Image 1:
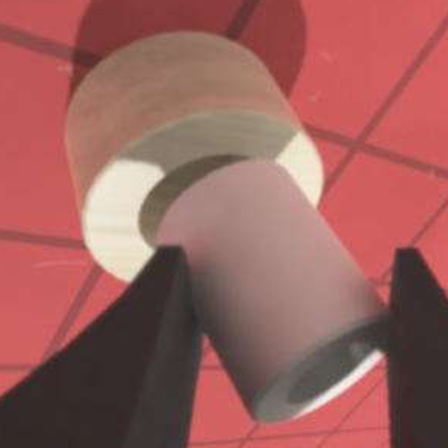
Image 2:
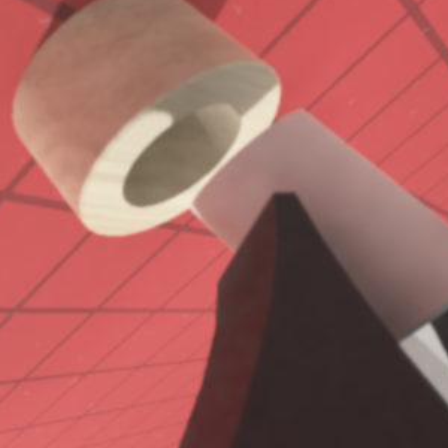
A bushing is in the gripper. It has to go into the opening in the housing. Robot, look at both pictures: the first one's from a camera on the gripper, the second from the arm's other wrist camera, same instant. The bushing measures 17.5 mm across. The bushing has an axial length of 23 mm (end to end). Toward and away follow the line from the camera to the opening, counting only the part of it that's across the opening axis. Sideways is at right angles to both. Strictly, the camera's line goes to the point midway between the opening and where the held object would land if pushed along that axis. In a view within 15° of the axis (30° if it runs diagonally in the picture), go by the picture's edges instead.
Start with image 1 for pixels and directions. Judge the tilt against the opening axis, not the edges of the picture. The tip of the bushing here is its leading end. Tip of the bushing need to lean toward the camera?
No

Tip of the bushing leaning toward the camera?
Yes

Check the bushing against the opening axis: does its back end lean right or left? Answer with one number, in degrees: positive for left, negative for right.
-8

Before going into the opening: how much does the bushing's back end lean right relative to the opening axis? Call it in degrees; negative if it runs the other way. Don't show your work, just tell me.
+8

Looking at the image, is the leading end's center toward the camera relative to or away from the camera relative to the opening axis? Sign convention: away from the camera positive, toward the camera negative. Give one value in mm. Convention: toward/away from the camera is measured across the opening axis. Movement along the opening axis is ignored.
-7

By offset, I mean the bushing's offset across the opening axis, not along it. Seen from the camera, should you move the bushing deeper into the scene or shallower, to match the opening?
Deeper
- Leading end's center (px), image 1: x=228, y=214
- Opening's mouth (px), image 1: x=212, y=210
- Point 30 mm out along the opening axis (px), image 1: x=290, y=408
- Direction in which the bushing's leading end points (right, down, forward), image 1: [-0.53, -0.68, 0.50]
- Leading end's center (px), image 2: x=246, y=162
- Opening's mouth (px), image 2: x=182, y=158
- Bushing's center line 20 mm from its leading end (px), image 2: x=396, y=296
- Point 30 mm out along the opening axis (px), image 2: x=368, y=350
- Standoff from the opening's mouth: 8 mm
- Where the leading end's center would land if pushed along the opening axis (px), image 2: x=202, y=121
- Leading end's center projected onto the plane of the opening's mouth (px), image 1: x=210, y=171

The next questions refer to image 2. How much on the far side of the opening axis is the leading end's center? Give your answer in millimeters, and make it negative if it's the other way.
-5

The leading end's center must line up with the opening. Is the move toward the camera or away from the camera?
Away

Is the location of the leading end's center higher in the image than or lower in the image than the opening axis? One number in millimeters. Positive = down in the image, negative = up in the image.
-5

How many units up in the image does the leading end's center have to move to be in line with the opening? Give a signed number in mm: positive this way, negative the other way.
-5
